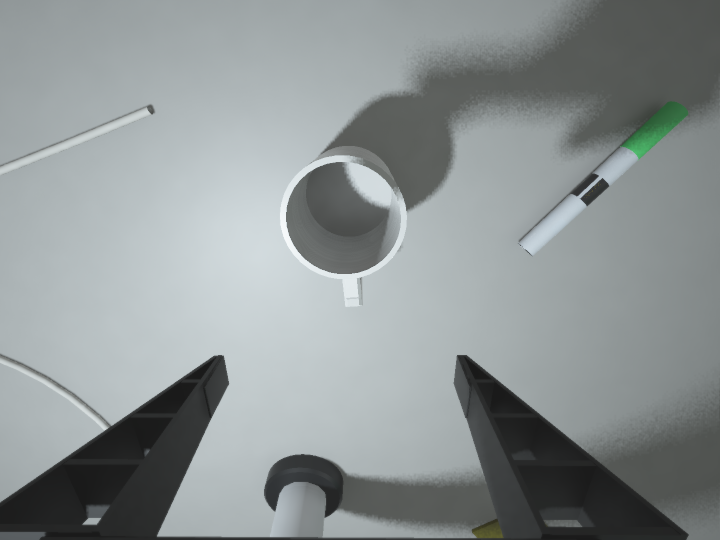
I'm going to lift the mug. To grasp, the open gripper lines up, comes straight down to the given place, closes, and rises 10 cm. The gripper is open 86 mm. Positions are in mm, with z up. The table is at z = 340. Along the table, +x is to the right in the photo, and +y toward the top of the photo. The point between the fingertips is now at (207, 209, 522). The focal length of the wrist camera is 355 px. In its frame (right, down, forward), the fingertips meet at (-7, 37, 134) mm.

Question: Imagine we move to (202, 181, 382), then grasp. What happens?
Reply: It's held firmly, and lifts cleanly.

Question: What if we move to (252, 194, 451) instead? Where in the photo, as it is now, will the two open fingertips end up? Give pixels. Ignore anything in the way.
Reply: (351, 311) and (501, 310)

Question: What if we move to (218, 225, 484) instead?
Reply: (274, 286) and (462, 285)
